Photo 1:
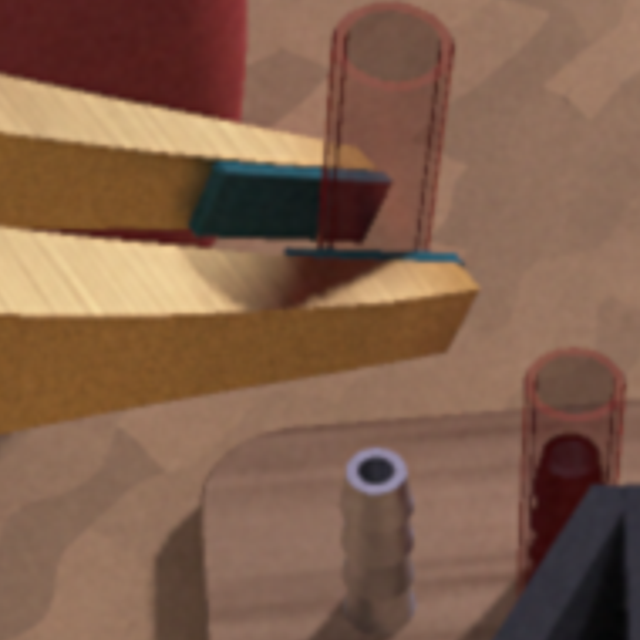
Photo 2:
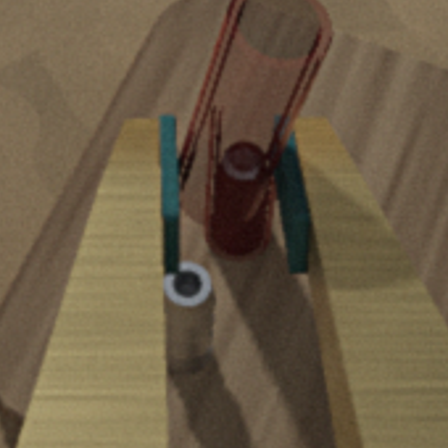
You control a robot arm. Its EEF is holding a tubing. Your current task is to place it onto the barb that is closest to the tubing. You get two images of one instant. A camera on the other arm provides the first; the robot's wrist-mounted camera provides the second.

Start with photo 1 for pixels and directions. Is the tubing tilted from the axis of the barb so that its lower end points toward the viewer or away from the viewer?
Away
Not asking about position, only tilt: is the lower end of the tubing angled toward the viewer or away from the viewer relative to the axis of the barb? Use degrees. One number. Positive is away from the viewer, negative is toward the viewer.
7
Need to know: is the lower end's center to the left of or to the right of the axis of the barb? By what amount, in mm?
Left, 0.3 mm
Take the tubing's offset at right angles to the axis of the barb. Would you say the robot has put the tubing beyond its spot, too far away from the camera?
No
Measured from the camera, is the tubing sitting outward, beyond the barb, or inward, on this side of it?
Inward
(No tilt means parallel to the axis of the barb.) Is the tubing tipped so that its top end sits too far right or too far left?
right
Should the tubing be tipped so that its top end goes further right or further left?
left
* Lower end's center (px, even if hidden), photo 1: (369, 288)
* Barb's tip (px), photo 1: (376, 470)
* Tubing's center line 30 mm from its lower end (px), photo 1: (388, 90)
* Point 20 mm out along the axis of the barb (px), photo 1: (373, 347)
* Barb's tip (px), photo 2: (187, 283)
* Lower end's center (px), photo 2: (216, 189)
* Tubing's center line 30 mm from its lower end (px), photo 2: (267, 56)
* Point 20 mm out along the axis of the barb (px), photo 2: (190, 220)
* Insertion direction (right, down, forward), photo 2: [0.01, 0.62, 0.79]
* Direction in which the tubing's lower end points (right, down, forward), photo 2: [-0.14, 0.62, 0.78]
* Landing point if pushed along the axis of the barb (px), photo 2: (208, 296)
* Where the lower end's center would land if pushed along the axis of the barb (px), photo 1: (374, 494)
